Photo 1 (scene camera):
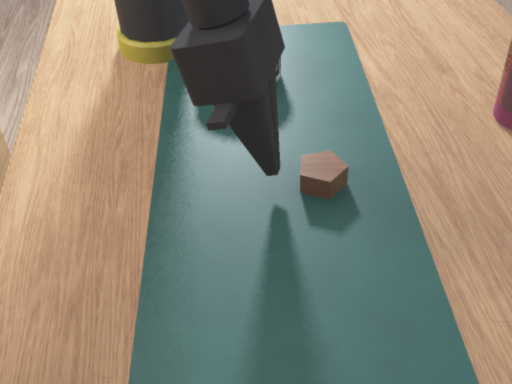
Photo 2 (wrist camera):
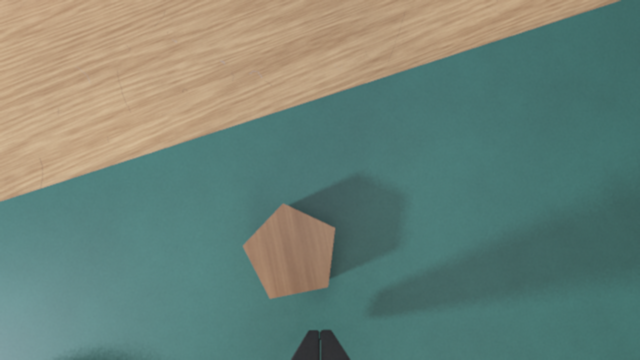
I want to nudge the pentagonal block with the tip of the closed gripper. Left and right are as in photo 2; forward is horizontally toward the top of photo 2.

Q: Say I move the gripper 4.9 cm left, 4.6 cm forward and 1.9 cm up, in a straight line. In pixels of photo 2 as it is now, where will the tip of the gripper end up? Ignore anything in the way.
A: (190, 228)

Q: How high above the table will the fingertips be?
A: 3.2 cm

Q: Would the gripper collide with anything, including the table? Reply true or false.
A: false

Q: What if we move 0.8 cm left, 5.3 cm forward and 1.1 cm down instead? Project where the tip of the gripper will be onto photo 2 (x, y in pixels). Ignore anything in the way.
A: (302, 212)
